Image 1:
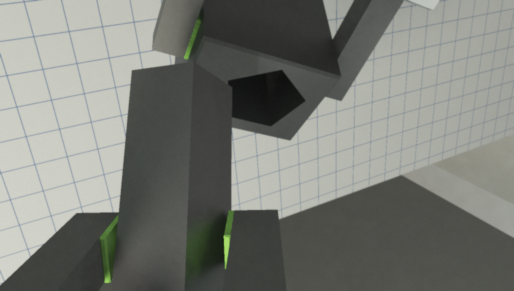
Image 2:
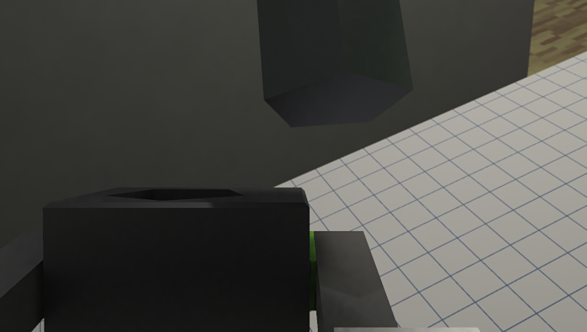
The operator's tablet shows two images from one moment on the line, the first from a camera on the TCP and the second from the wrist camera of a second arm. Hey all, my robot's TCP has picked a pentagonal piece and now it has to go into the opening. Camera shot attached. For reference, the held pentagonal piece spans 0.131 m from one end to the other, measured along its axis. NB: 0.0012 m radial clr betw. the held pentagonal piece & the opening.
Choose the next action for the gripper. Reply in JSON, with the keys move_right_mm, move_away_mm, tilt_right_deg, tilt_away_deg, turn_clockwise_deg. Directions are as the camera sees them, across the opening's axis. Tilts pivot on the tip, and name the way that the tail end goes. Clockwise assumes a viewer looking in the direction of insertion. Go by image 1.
{"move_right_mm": 31.9, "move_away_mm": 33.0, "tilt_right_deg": 2, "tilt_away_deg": -17, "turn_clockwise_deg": 2}
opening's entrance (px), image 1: [262, 99]
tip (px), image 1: [180, 86]
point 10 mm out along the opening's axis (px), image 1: [264, 117]
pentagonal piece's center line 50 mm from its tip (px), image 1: [172, 231]
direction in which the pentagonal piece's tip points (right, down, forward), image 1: [-0.01, -0.94, 0.34]
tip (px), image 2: [336, 104]
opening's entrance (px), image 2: [179, 193]
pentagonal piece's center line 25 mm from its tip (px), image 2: [326, 11]
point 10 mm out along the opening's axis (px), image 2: [179, 157]
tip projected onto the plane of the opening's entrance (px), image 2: [336, 200]
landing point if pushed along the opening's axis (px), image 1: [183, 42]
